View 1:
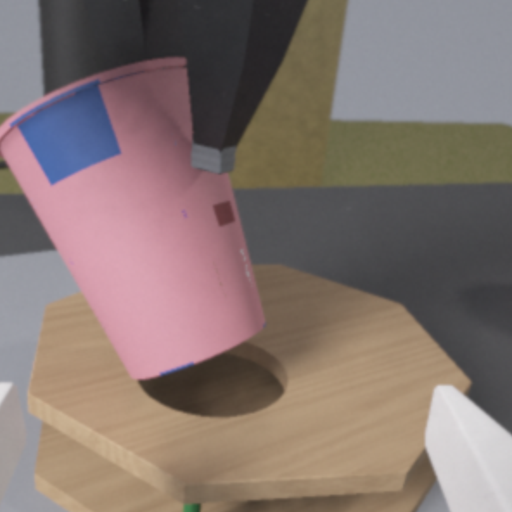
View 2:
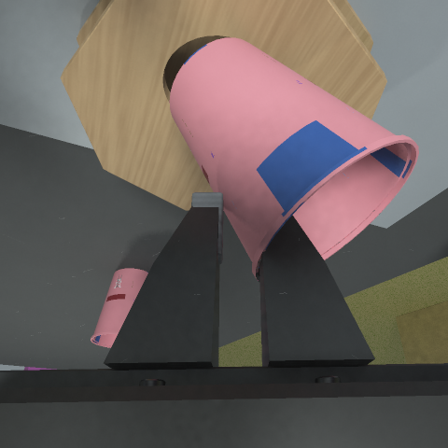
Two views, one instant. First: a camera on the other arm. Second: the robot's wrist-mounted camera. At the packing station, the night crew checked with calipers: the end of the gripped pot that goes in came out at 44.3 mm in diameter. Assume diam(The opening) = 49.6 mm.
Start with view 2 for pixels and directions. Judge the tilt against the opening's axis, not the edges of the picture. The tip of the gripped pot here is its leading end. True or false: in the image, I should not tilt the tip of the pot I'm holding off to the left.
True
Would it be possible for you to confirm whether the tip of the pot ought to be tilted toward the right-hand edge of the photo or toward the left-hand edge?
It ought to be tilted toward the right-hand edge.
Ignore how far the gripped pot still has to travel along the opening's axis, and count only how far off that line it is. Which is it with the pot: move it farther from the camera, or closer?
Move it farther from the camera, 8.0 mm.
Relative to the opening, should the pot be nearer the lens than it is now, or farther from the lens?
Farther
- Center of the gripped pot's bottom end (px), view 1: x=198, y=349
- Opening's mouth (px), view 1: x=212, y=372
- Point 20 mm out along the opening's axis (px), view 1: x=216, y=317
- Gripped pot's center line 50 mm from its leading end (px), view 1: x=136, y=194
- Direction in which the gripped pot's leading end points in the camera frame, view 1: [0.36, 0.92, 0.14]
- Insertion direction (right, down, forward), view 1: [-0.08, 0.88, 0.47]
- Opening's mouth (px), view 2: x=218, y=88
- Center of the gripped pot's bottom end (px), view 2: x=218, y=91
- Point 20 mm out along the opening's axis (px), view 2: x=217, y=119
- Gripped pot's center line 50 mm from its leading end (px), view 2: x=290, y=169
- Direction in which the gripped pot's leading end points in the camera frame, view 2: [-0.55, -0.72, 0.43]
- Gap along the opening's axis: 12.0 mm
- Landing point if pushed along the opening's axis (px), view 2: x=218, y=73
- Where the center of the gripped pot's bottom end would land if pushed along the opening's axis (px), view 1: x=196, y=381
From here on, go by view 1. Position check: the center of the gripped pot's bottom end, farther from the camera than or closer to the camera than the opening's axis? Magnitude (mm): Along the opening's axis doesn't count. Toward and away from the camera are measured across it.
Closer, 6.3 mm
